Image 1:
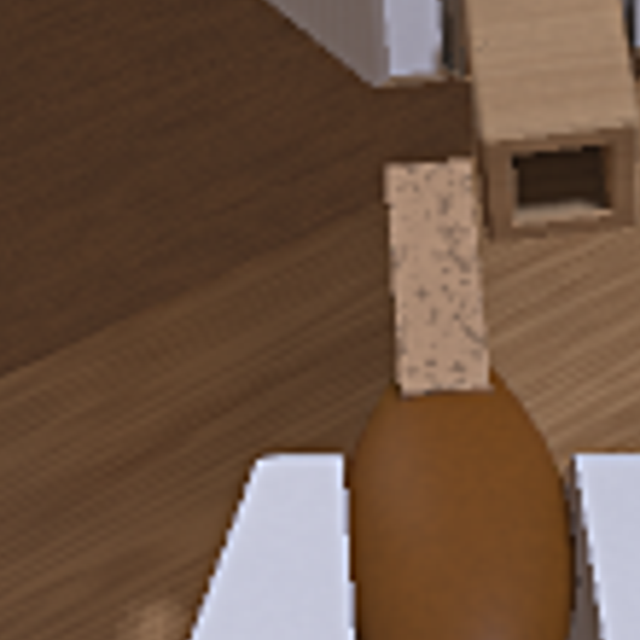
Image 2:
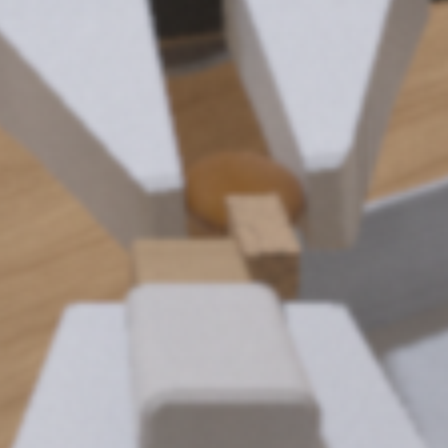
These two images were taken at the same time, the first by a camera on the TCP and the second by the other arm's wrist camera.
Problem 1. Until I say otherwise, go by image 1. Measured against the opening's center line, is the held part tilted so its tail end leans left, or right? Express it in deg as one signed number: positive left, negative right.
1
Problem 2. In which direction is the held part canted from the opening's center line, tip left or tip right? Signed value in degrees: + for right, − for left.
1
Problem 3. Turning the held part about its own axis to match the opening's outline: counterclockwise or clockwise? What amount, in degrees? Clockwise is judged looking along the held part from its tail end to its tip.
counterclockwise, 2°
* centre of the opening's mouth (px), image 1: [561, 185]
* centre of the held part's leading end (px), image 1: [428, 190]
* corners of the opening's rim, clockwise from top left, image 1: [513, 158], [608, 147], [609, 212], [516, 222]
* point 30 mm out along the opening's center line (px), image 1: [617, 575]
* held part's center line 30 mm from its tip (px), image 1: [459, 581]
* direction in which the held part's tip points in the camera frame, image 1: [0.00, -0.82, 0.57]
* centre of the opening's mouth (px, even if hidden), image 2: [182, 290]
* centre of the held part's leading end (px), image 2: [271, 277]
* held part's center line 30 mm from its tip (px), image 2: [240, 188]
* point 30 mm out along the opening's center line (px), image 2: [159, 198]
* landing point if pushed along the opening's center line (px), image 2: [272, 278]
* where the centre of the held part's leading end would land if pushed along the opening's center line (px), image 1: [428, 188]
